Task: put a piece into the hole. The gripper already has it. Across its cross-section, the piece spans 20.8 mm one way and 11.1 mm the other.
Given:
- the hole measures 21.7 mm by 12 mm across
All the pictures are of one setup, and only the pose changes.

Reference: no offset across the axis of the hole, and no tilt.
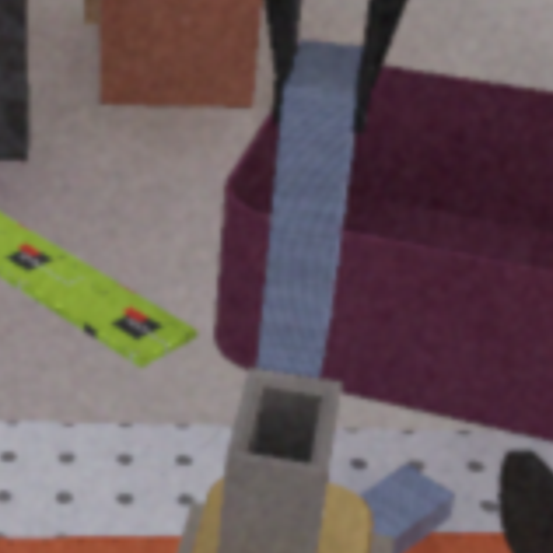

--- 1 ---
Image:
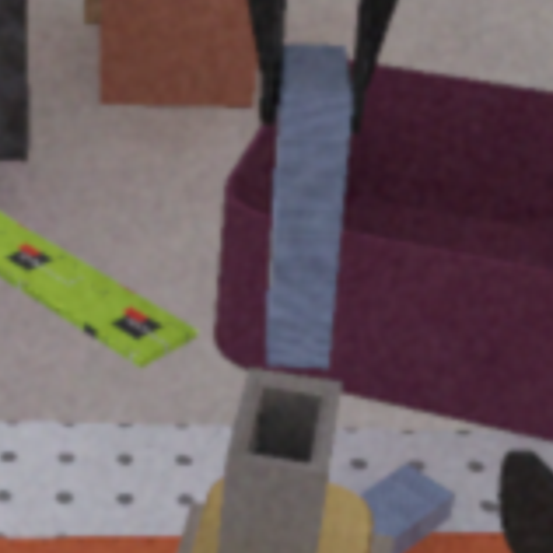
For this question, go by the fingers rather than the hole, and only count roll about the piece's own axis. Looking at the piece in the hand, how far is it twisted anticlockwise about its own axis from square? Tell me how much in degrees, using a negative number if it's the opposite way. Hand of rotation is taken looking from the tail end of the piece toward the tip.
8
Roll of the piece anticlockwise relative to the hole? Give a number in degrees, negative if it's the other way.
8
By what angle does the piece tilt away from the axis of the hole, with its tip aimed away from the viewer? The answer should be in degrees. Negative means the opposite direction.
1
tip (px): [296, 336]

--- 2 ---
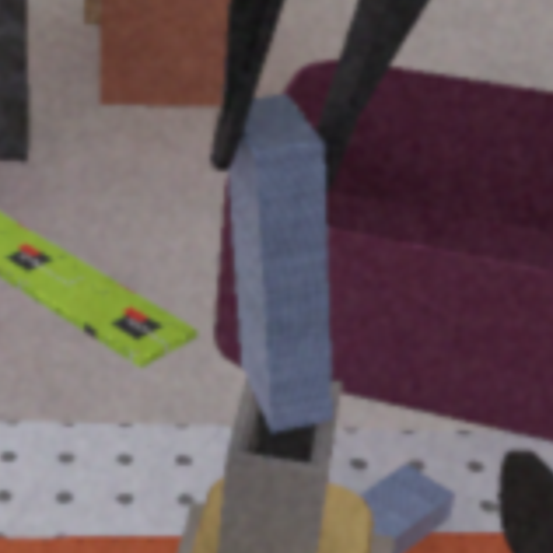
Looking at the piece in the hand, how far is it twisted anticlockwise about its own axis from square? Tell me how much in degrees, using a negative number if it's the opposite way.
10
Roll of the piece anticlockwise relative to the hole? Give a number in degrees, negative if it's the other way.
23
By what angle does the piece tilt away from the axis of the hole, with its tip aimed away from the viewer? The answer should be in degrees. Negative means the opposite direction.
0
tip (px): [285, 394]

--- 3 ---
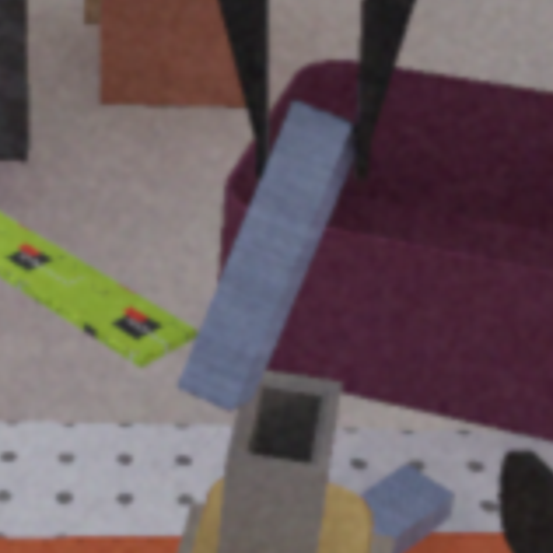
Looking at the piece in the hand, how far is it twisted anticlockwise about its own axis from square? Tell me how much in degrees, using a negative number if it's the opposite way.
-8
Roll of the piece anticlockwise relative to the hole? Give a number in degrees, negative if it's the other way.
-9
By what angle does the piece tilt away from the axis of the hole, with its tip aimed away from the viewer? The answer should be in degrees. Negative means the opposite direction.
-28
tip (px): [214, 395]

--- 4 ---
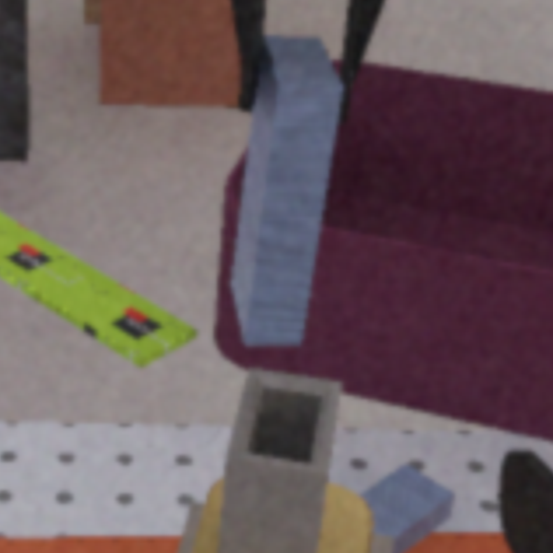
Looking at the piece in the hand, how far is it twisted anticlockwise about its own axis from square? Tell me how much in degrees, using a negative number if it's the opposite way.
16
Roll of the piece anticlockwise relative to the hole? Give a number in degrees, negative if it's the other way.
16
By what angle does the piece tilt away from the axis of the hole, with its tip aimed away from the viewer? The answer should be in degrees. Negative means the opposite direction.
0
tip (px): [264, 315]

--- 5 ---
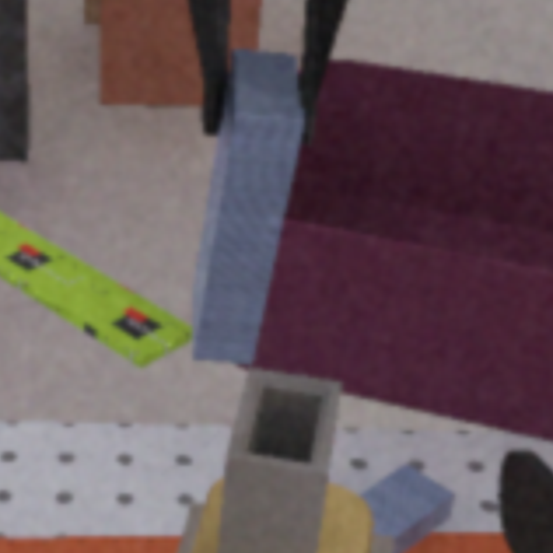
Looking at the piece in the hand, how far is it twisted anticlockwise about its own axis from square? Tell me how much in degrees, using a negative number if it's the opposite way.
11
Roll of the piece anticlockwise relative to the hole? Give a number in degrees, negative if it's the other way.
11
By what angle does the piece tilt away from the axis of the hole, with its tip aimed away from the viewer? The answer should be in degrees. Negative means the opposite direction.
8
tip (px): [221, 326]
